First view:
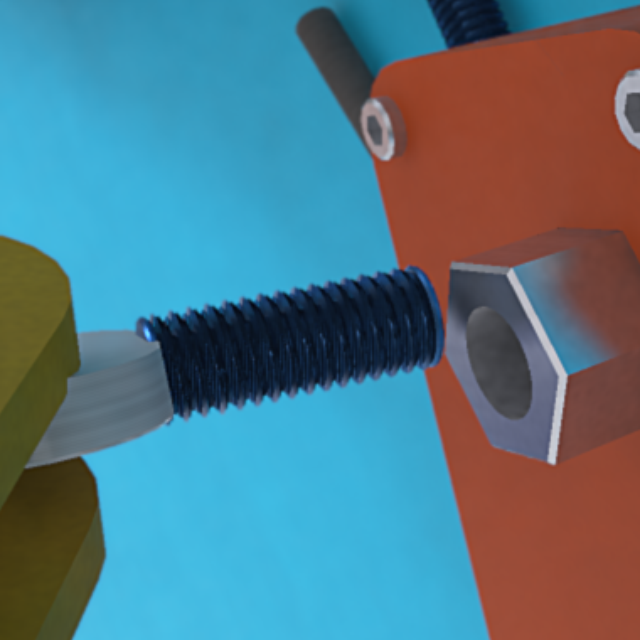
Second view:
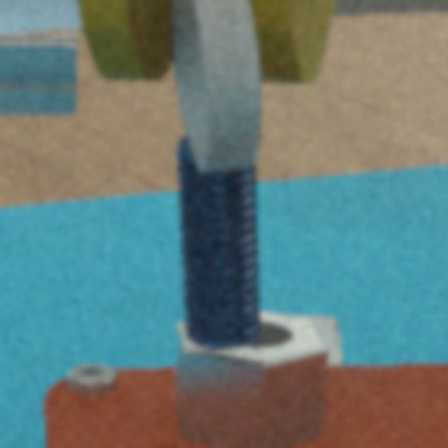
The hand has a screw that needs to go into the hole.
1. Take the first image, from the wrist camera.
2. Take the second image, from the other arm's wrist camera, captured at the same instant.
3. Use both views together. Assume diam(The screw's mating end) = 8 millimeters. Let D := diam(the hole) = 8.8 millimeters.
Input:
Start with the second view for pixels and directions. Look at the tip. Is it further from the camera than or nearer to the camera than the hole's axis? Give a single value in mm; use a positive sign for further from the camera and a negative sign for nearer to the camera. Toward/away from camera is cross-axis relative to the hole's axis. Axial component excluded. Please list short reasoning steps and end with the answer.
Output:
The second view: tip at [223, 333], hole at [252, 333]
The first view: tip at [425, 315], hole at [498, 364]
Let g be the gap along the axis, d the offset away from the second view's camera, and s the offset to the right in the second view
s ≈ -3.0 mm
In the second view it looks -0.1 mm out along the axis: 0.94 g + 0.34 d = -0.1
In the first view it looks 3.8 mm out along the axis: 0.89 g - 0.42 d + 0.19 s = 3.8
Solving: g = 2.1 mm, d = -6.0 mm
Answer: -6.0
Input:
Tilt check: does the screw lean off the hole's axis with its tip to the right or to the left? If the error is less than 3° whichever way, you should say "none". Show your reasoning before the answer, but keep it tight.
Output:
Tip at [223, 333]
30 mm back along its center line: [212, 50]
If it were straight, that would be at [234, 38]
The difference has a component of 21.2 px to the left
At about 10.49 px/mm, that's 21.2 / 10.49 = 2.0 mm
Its rear end leans asin(2.0 / 30) = 4° that way, so its tip points to the right
Answer: right
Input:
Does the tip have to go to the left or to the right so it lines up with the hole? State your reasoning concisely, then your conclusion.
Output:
Tip at [223, 333], hole at [252, 333]
Gap along the axis ≈ 2.1 mm
Pushed straight in, it lands at [222, 352]
Its miss has a component of 29.0 px to the left
Scale that way ≈ 9.65 px/mm
Offset = 29.0 / 9.65 = 3.0 mm
Answer: right
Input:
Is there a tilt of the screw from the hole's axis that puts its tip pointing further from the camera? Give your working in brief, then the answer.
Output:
If it were straight, the screw would be seen about 70° from end-on
It's seen about 61° from end-on
Its rear end leans 70 - 61 = 9° nearer to the camera, so its tip points further from the camera
Answer: yes
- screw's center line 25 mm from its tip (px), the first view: [84, 385]
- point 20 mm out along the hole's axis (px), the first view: [248, 455]
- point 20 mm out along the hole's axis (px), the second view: [260, 147]
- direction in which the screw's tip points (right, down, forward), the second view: [0.03, 0.90, 0.42]
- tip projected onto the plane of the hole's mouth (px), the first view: [449, 307]
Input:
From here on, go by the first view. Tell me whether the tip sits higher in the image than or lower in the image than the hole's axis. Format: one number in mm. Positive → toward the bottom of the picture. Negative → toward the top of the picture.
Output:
-5.1
